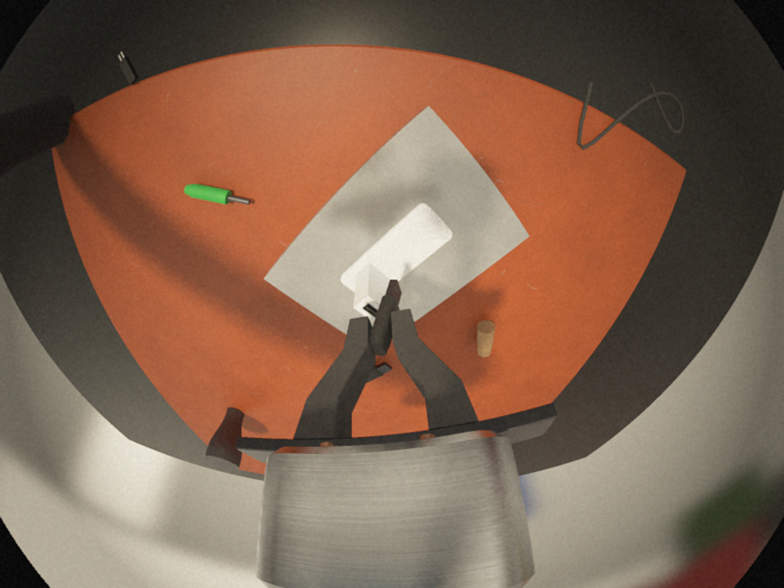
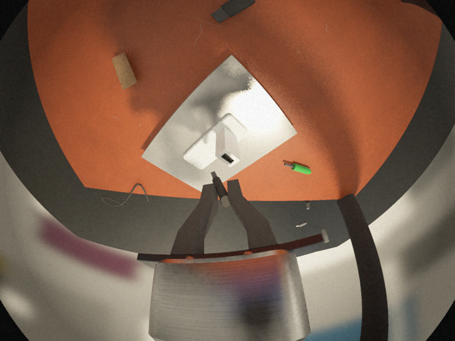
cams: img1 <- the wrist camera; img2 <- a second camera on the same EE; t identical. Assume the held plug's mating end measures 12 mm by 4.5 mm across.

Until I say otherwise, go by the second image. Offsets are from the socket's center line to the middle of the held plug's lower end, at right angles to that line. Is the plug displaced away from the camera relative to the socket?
Yes
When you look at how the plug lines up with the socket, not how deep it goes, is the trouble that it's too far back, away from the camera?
Yes
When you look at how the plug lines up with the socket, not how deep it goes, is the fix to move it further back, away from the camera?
No
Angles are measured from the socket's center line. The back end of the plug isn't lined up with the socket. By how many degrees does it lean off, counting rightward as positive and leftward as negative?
+15.5°
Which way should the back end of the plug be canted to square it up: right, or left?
It should be canted left.
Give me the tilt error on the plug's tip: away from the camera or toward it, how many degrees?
Away from the camera, 15.5°
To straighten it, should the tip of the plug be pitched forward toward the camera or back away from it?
The tip should be pitched forward toward the camera.
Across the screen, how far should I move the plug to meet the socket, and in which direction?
13.4 mm to the right
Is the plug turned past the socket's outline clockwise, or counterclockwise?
clockwise
